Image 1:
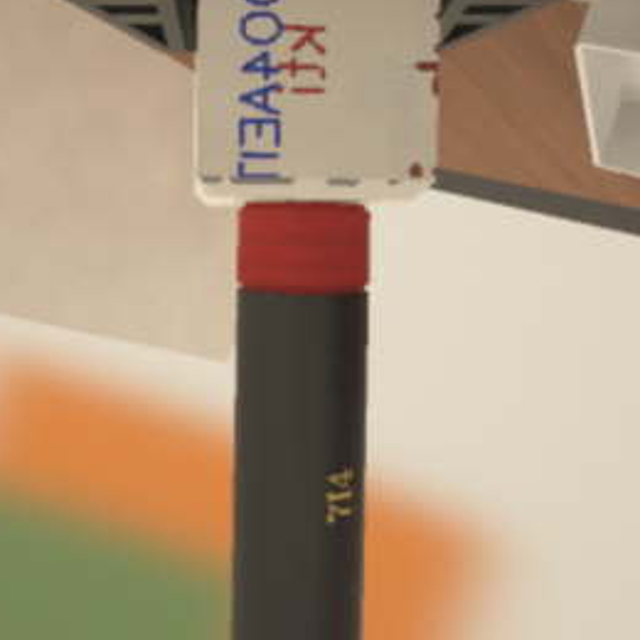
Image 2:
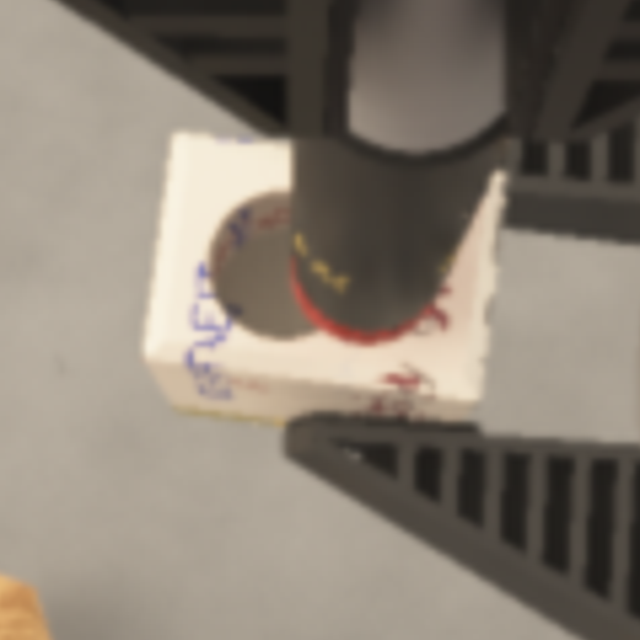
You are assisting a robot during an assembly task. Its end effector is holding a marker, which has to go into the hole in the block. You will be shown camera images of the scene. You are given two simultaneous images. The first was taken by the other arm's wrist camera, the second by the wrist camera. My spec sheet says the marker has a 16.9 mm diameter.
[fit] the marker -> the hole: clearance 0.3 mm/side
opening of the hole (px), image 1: (296, 204)
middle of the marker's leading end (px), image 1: (304, 203)
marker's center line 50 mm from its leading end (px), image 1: (297, 593)
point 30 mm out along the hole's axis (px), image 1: (292, 420)
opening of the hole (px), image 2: (283, 265)
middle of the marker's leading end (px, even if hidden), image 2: (366, 273)
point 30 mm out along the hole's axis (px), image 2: (281, 206)
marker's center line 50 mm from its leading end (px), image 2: (390, 164)
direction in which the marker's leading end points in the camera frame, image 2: [0.03, 0.05, 1.00]
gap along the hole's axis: 0.1 mm
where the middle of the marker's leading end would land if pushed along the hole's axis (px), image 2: (366, 273)
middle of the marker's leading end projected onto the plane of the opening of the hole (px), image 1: (304, 202)
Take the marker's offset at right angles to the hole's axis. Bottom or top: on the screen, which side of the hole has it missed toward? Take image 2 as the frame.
bottom
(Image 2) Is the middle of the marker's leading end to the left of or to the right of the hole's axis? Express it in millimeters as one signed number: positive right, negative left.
+9.4
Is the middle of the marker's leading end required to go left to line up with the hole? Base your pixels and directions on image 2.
yes
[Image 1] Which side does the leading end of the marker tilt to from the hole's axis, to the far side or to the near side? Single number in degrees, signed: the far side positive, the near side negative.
0
